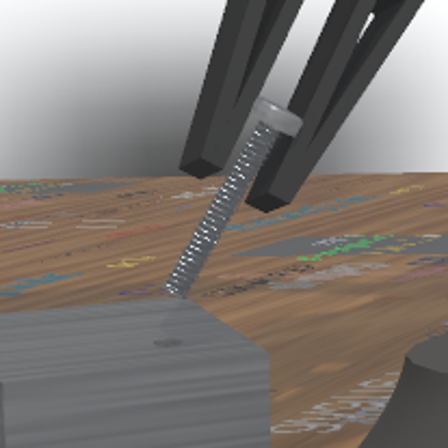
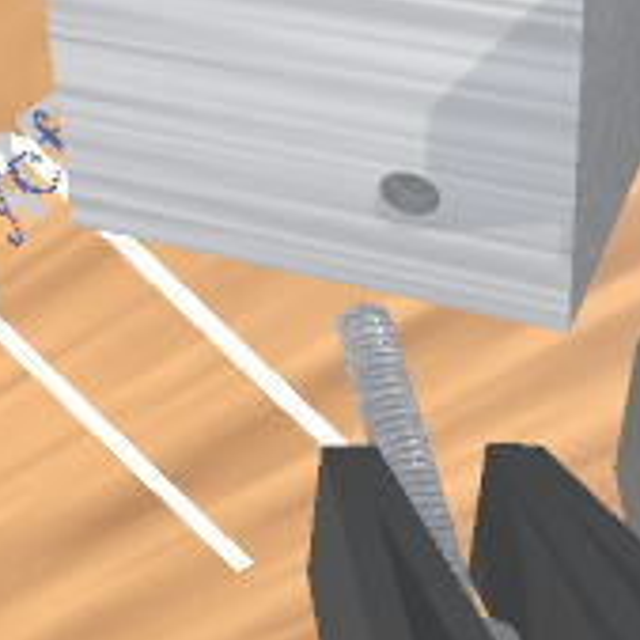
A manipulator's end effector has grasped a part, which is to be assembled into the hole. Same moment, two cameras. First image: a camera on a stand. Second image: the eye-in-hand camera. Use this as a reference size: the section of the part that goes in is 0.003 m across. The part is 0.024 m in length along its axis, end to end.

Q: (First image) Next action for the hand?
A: Tilt the part's rear end 30 degrees left and 4 degrees toward the camera, pivoting on its tip. Shift the part 0.7 mm left and 3.8 mm away from the camera. Then guide it straight in.
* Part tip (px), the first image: [173, 293]
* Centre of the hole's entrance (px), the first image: [168, 342]
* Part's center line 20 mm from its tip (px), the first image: [264, 135]
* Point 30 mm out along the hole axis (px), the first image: [161, 76]
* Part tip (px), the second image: [362, 318]
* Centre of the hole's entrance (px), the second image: [409, 193]
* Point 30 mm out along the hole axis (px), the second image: [217, 583]
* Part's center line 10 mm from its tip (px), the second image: [404, 462]
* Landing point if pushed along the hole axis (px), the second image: [400, 239]
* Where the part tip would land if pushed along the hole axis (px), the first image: [175, 351]
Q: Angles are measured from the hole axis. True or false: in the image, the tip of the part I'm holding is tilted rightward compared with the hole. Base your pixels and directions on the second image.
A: False
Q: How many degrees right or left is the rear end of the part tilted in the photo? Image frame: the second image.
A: 30° right.
